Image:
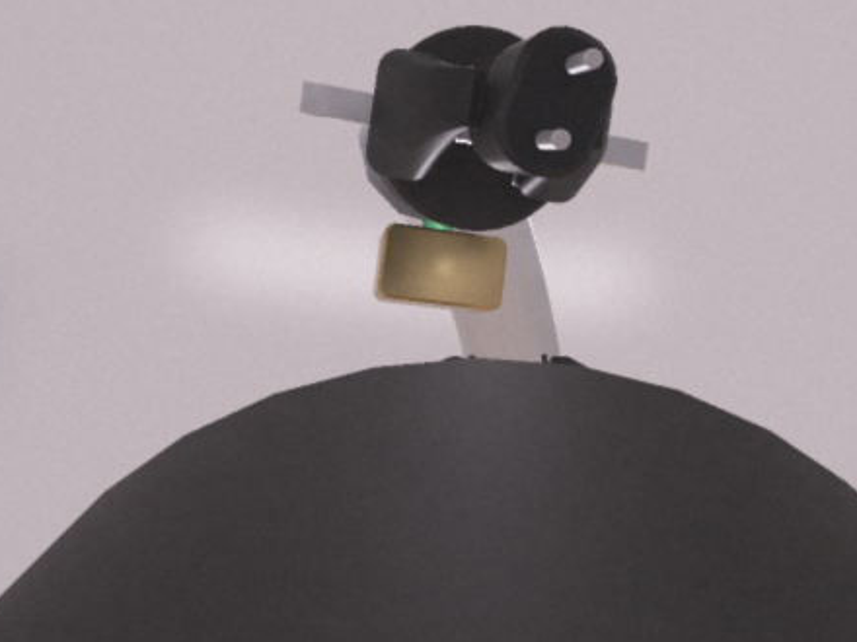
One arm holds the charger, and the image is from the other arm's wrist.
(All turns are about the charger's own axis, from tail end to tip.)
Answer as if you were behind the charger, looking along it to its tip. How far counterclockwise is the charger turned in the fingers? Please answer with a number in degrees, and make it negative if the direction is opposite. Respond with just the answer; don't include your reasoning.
13
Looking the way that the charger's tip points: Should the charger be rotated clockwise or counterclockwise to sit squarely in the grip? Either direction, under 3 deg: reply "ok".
Clockwise
